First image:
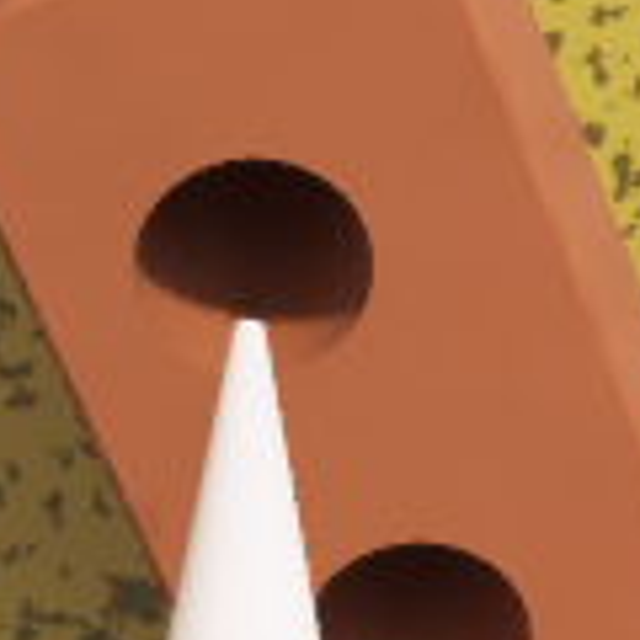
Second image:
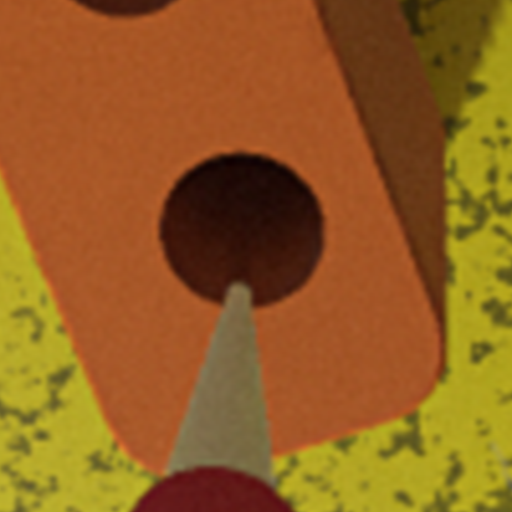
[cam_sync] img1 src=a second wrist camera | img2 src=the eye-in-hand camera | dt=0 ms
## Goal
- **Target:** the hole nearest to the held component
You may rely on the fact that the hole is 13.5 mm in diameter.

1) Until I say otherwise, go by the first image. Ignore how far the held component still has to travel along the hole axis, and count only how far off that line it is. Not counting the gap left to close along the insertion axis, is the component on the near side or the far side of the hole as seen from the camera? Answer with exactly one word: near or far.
near
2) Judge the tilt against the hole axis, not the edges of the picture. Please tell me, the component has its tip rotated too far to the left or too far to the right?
Too far to the right.
